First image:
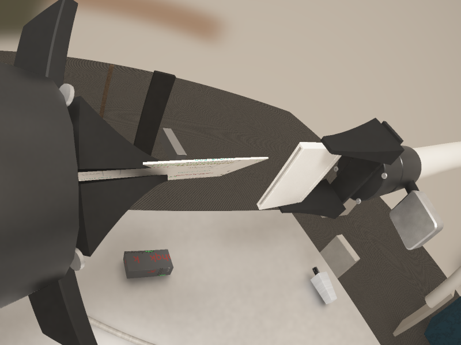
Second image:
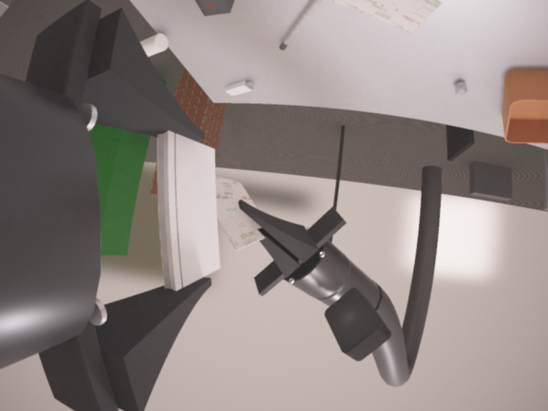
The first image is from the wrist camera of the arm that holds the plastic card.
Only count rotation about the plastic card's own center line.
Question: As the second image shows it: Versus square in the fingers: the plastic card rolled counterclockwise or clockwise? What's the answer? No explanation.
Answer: clockwise
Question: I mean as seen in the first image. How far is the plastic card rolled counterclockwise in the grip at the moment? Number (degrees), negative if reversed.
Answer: 9
